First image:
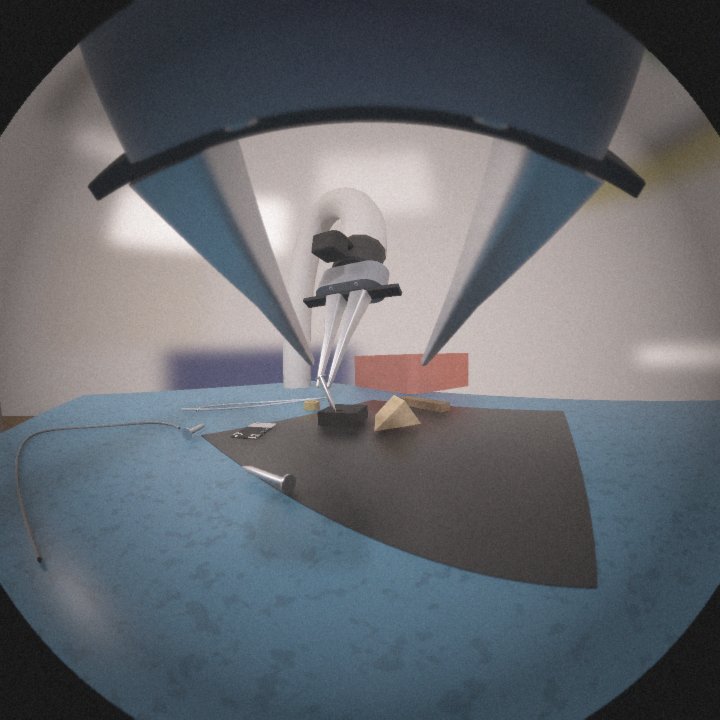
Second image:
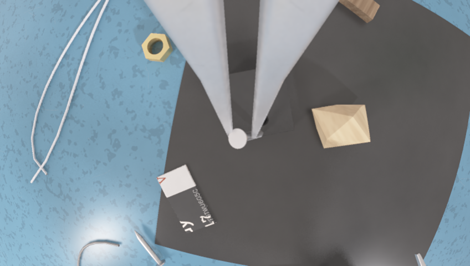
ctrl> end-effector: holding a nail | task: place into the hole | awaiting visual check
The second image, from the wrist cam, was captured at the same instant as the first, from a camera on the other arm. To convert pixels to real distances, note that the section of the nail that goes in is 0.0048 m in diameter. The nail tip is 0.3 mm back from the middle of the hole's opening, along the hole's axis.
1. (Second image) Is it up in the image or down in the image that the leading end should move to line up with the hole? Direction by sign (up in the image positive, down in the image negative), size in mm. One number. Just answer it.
8.4

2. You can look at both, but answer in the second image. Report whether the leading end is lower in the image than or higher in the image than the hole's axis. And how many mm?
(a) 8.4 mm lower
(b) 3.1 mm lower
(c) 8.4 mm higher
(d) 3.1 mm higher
a

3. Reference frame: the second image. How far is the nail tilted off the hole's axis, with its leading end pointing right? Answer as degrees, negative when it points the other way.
26

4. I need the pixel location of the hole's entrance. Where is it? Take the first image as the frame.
[339, 410]

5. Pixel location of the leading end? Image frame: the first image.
[335, 411]

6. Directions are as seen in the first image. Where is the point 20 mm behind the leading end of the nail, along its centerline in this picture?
[327, 393]

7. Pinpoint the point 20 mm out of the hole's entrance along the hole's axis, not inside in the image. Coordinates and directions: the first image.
[338, 390]

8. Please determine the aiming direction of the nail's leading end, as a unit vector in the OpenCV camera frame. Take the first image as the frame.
[0.41, 0.89, -0.19]

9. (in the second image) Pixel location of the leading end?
[263, 132]

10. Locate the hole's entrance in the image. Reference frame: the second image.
[262, 120]

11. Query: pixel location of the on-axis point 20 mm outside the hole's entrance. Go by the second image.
[265, 121]

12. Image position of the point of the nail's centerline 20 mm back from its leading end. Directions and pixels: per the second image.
[251, 135]

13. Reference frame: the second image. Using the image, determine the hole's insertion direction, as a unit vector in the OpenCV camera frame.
[0.03, -0.10, 0.99]

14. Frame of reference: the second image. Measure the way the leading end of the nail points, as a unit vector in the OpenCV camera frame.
[0.46, -0.08, 0.88]

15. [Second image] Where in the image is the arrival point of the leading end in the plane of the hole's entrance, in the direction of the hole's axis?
[263, 132]

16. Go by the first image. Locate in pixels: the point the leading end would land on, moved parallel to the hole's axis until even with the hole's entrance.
[335, 411]
